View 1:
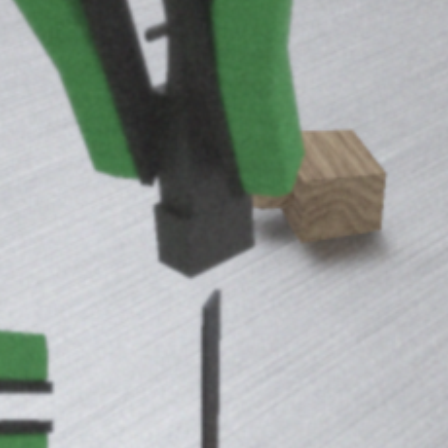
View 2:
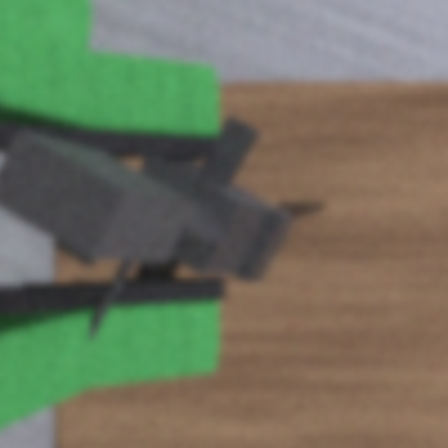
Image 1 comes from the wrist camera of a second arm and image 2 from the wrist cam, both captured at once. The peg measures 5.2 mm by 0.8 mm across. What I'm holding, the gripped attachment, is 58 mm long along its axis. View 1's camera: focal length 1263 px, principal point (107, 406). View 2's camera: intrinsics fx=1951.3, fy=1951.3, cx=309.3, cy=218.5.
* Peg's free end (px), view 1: (211, 298)
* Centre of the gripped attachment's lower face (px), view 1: (206, 255)
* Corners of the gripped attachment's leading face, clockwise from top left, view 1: (156, 263), (222, 231), (256, 248), (190, 281)
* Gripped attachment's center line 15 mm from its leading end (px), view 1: (198, 143)
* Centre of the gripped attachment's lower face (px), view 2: (225, 221)
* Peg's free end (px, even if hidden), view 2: (256, 218)
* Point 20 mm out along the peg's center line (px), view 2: (231, 224)
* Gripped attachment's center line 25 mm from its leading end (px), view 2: (168, 212)
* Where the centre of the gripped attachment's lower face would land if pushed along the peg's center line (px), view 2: (234, 219)
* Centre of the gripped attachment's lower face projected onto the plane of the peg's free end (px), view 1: (206, 305)

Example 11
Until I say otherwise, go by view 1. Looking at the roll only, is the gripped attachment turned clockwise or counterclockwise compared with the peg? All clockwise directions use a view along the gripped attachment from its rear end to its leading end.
Clockwise

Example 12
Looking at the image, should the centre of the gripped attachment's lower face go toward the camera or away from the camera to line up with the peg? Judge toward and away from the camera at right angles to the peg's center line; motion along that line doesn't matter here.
Away

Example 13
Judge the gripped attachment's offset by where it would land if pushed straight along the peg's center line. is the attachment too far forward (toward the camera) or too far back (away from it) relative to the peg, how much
too far forward, 2 mm

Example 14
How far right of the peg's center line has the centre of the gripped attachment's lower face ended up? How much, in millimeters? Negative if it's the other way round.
-1

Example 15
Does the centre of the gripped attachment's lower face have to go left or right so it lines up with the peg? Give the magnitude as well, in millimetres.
Right, 1 mm

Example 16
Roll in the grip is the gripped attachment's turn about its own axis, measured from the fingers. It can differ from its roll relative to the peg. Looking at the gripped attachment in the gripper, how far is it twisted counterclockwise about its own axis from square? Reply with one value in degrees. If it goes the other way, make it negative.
-29

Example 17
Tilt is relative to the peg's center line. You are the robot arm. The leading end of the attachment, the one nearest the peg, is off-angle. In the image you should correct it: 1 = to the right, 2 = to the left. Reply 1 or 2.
2
